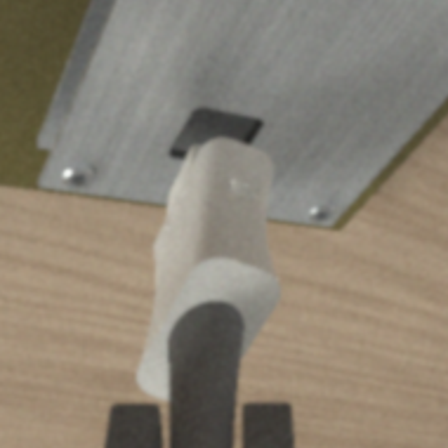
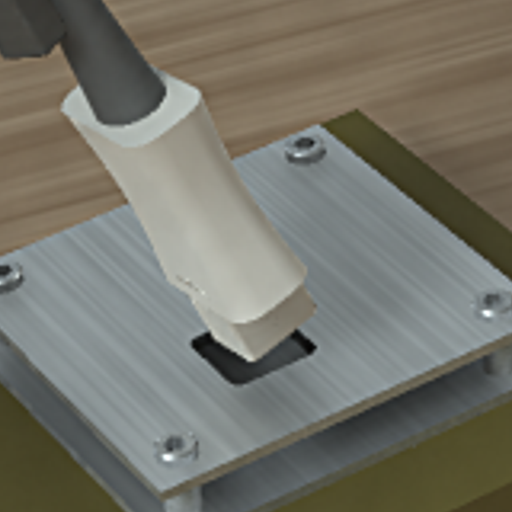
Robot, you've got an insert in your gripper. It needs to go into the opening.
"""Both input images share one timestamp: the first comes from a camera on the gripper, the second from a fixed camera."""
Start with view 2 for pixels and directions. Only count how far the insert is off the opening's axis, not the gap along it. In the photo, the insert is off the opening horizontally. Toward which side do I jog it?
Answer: The left side

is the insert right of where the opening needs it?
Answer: yes

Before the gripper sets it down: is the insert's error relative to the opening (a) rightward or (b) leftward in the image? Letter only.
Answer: a

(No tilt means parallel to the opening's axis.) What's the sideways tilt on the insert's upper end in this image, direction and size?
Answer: Left, 21°

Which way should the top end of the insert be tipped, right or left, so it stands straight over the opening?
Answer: It should be tipped right.

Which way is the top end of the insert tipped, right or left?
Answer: It's tipped left.

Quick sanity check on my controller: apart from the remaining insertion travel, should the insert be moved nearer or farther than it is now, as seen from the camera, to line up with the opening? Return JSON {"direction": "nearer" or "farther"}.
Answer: {"direction": "farther"}

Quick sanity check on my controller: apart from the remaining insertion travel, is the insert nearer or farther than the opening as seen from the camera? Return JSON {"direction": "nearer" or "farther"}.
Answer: {"direction": "nearer"}

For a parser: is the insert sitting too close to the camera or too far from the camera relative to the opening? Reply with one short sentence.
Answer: It is too close to the camera.

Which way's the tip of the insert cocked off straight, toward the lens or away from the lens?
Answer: Toward
